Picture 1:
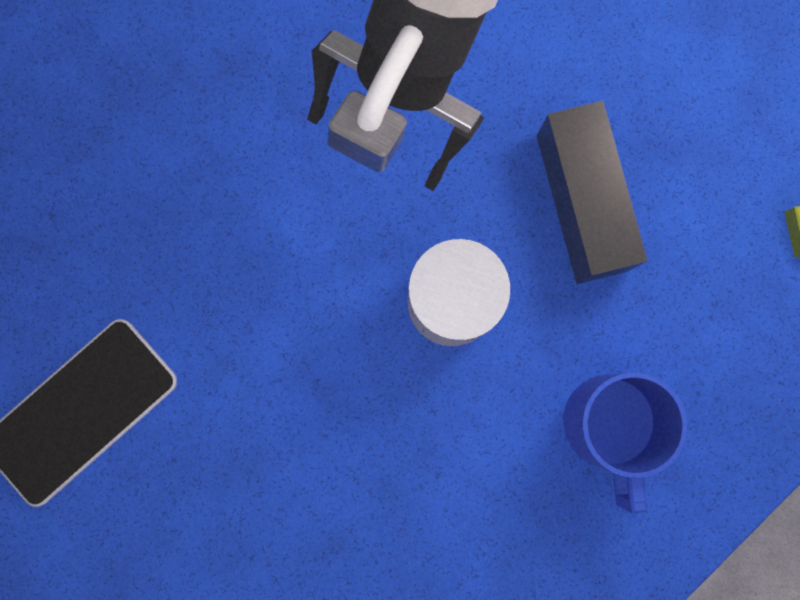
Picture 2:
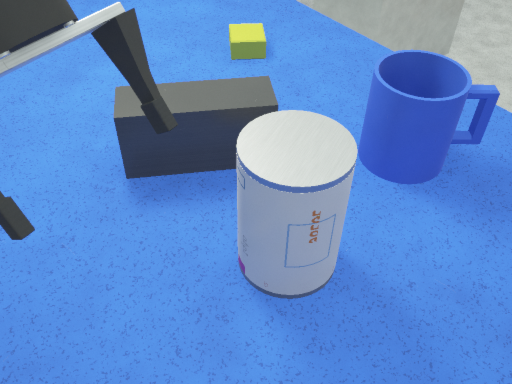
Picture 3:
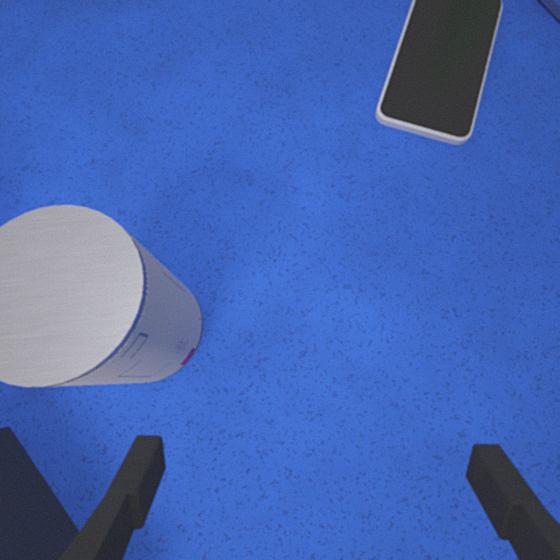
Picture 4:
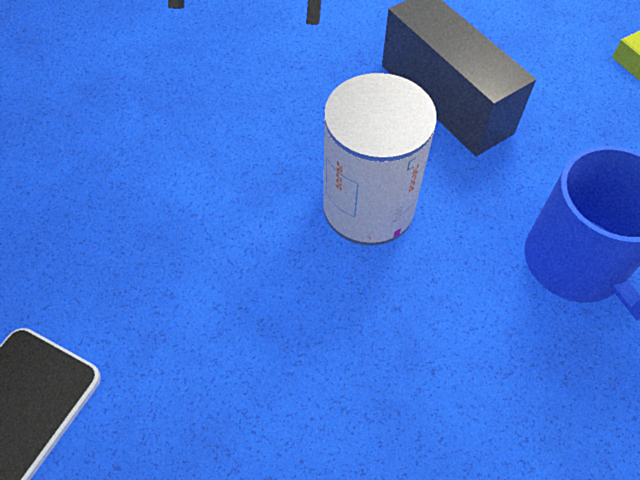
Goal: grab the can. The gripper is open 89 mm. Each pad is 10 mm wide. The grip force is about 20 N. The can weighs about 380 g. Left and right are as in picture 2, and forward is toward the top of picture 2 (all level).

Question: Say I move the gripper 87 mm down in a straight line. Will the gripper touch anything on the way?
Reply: No
